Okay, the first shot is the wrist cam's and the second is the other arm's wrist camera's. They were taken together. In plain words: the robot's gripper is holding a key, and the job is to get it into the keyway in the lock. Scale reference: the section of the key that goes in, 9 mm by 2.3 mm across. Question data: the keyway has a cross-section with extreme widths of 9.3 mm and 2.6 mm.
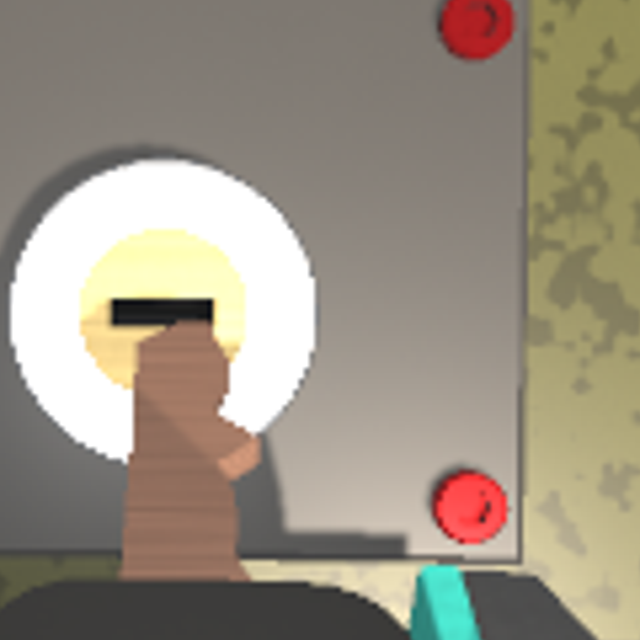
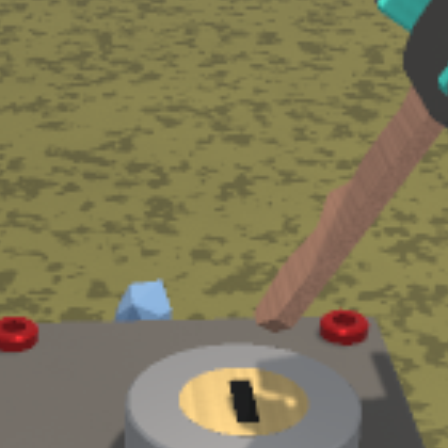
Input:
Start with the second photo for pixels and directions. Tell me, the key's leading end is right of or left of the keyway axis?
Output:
right
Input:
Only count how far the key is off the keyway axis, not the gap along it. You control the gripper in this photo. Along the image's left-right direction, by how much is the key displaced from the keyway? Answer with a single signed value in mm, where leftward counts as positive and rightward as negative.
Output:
-1.8 mm
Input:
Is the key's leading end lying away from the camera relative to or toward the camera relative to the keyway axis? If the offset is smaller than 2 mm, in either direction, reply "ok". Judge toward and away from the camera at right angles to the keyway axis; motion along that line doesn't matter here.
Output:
away
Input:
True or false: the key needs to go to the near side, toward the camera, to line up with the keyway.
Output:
True
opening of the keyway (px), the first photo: [163, 313]
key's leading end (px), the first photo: [194, 336]
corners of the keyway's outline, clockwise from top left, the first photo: [110, 297], [216, 299], [216, 329], [109, 327]
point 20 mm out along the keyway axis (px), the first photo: [170, 301]
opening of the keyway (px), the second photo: [243, 400]
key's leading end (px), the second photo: [263, 322]
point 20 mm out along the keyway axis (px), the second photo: [251, 243]
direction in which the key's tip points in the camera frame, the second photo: [-0.52, 0.73, 0.45]
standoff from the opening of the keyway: 8.9 mm
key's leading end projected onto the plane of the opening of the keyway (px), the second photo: [260, 390]
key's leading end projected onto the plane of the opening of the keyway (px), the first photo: [189, 338]
